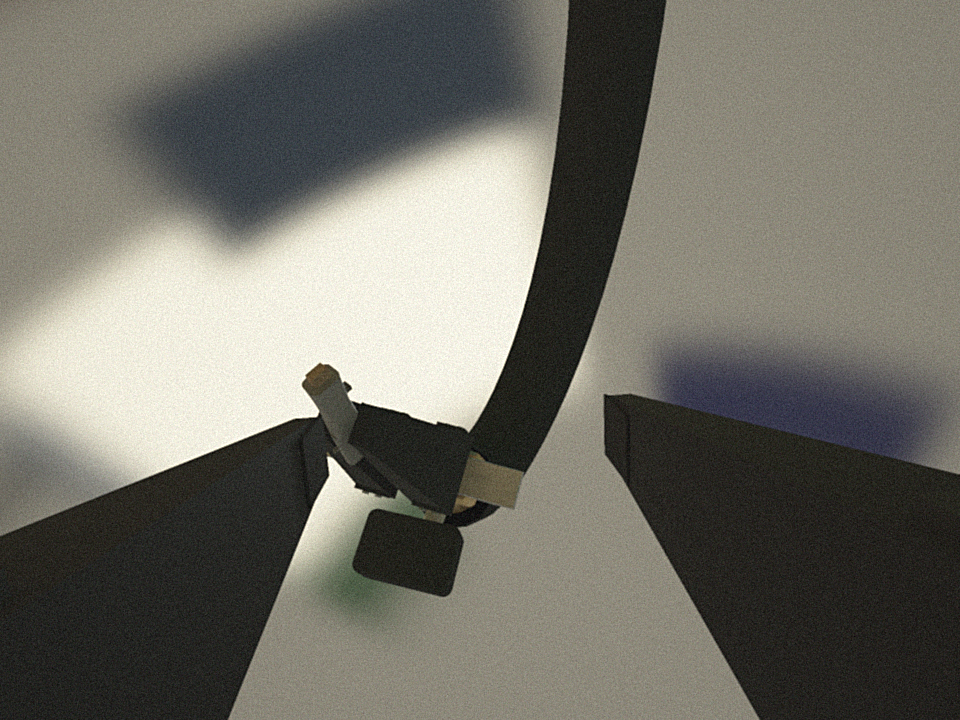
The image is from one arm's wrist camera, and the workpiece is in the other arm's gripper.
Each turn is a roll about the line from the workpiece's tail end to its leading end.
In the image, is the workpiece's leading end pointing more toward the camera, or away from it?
toward
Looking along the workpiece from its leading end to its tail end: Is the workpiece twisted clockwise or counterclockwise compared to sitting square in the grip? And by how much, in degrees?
22° clockwise
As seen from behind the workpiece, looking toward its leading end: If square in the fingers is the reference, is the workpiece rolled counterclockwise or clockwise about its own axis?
counterclockwise
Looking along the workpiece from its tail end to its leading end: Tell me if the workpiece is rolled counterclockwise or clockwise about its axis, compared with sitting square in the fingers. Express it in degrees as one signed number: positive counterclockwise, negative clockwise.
22
